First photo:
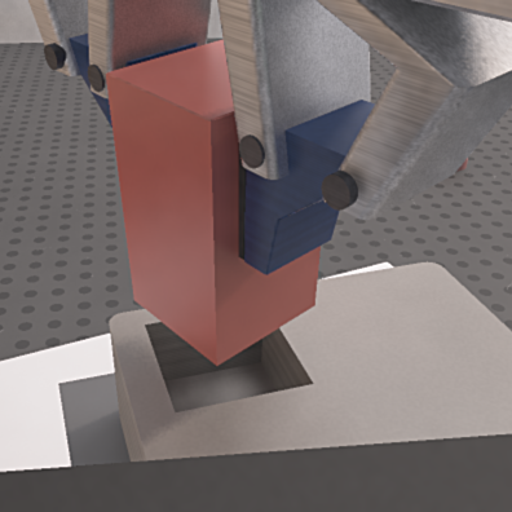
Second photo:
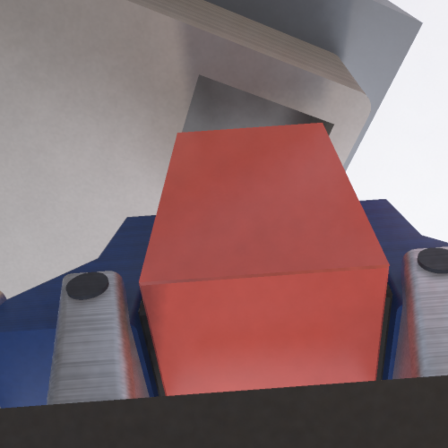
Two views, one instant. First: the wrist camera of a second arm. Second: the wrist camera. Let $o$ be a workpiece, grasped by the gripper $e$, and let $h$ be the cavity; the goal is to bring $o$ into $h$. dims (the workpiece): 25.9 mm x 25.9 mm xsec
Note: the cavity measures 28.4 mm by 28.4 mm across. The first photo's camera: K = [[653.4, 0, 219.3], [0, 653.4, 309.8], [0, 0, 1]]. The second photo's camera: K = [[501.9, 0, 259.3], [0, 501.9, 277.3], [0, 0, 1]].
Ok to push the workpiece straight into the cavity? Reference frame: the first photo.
Not yet. Tilt the workpiece's tail end 2.8° away from the viewer, pivoting on its tip. Turn it 23.9° clockwise, as seen from its tail end. Move the workpiece 1.4 mm toward the viewer. Then push it straight in.
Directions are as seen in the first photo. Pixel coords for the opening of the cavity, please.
[224, 352]
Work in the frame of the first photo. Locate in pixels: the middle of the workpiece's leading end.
[223, 303]
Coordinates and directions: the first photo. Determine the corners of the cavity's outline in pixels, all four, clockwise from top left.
[144, 324], [264, 303], [313, 383], [175, 412]
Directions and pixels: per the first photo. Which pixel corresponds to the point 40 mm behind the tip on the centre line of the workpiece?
[220, 112]
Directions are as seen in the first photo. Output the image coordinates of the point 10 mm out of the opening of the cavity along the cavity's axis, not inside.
[225, 314]
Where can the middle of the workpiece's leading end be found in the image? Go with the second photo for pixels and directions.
[254, 193]
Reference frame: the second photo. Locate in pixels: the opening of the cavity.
[244, 164]
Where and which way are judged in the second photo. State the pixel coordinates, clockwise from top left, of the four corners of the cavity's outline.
[198, 74], [334, 124], [280, 236], [161, 201]
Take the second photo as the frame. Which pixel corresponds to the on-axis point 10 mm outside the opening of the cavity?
[246, 186]
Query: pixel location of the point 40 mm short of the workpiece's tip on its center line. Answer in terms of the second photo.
[266, 329]
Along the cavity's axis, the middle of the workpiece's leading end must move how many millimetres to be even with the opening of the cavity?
11.6 mm
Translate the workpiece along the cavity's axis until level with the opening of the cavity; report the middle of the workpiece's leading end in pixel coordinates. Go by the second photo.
[250, 167]
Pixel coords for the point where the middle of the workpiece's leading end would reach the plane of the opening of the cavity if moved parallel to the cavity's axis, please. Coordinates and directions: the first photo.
[223, 348]
